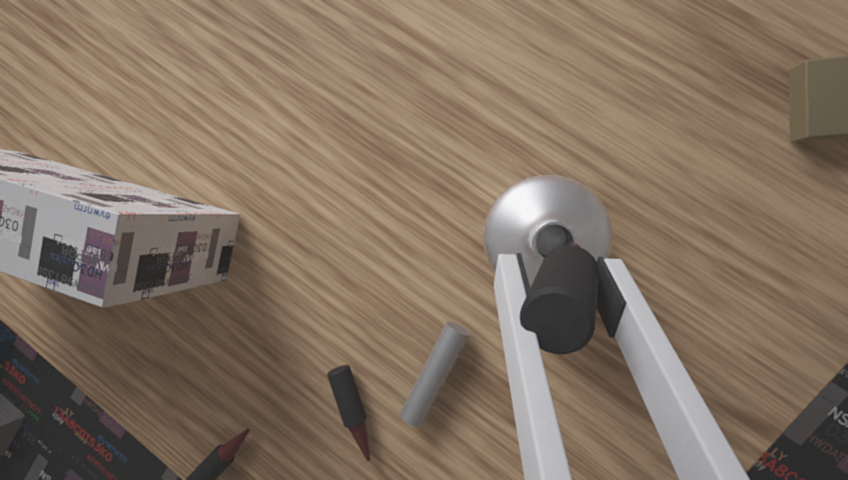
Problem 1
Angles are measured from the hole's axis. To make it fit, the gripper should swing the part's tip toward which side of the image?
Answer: Left

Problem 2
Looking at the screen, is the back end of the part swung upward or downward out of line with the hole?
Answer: downward

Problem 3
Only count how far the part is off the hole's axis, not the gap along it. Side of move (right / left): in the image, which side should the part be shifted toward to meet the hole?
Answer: Left

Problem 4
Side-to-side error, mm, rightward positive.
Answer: 4 mm

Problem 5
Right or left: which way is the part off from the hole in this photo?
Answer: It's off to the right.
